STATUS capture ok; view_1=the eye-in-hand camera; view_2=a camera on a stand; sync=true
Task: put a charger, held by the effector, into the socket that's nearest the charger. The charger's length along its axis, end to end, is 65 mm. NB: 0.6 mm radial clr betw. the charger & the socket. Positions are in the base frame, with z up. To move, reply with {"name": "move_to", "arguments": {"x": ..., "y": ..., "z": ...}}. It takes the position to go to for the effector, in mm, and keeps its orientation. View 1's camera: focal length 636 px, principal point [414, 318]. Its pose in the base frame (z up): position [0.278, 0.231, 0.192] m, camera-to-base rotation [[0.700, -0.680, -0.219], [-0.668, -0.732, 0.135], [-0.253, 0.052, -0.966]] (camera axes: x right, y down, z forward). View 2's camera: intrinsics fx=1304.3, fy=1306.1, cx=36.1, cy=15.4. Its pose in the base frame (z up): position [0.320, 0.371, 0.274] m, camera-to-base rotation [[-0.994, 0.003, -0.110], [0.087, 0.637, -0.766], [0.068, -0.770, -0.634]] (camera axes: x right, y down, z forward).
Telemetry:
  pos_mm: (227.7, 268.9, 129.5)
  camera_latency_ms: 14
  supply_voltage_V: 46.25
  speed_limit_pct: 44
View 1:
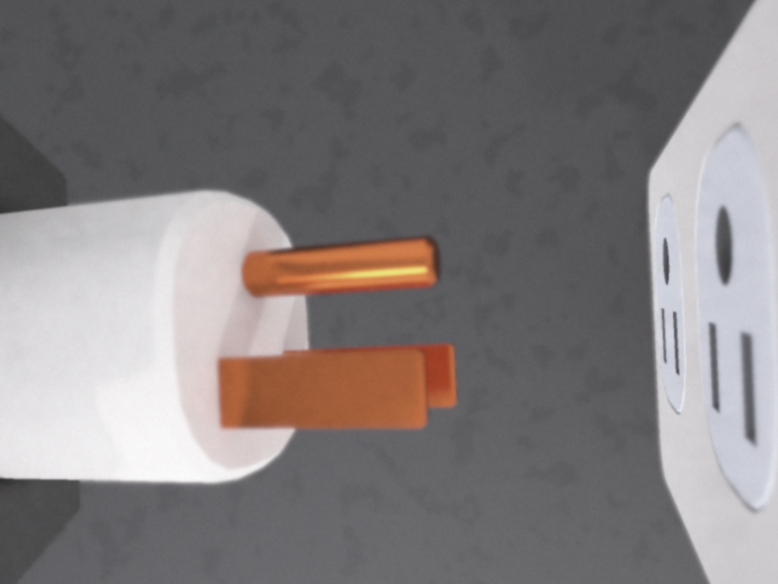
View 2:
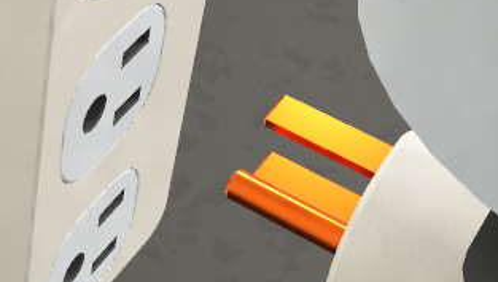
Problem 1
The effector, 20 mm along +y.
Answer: {"name": "move_to", "arguments": {"x": 227.7, "y": 288.9, "z": 129.5}}
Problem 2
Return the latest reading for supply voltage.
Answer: 46.25 V
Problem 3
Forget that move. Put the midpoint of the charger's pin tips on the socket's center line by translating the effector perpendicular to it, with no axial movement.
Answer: {"name": "move_to", "arguments": {"x": 227.4, "y": 268.5, "z": 127.9}}
